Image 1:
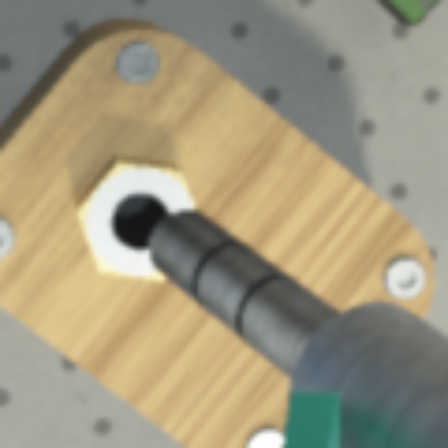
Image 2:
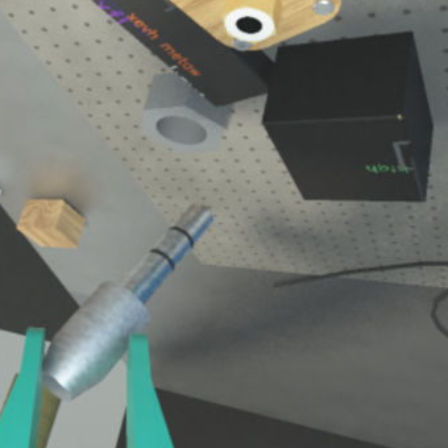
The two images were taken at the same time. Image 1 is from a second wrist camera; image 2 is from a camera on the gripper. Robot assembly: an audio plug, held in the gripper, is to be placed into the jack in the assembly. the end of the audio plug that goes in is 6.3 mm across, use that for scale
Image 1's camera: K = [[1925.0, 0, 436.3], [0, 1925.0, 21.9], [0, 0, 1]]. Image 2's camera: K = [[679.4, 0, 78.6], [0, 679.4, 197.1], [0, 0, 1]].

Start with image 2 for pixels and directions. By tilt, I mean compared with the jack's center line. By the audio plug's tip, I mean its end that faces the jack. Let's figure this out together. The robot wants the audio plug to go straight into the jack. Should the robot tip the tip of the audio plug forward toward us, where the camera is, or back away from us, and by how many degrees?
Forward toward us, 14 degrees.
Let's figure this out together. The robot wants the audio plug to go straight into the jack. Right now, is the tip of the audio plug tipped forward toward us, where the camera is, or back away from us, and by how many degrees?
Back away from us, 14 degrees.
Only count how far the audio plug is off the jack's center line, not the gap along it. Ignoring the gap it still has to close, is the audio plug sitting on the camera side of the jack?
No
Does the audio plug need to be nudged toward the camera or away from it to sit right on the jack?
Toward it
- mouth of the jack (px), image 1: [140, 221]
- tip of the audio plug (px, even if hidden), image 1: [177, 239]
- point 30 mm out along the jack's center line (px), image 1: [161, 265]
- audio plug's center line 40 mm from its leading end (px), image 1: [436, 438]
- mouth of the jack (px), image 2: [249, 25]
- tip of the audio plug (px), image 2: [203, 212]
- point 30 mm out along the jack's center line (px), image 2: [224, 128]
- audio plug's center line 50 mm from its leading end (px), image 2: [61, 377]
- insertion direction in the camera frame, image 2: [0.29, -0.88, 0.38]
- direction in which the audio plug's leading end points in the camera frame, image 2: [0.62, -0.61, 0.49]
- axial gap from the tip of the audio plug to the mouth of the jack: 49.1 mm
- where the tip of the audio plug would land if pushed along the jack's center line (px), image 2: [245, 38]
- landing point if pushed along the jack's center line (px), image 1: [140, 173]
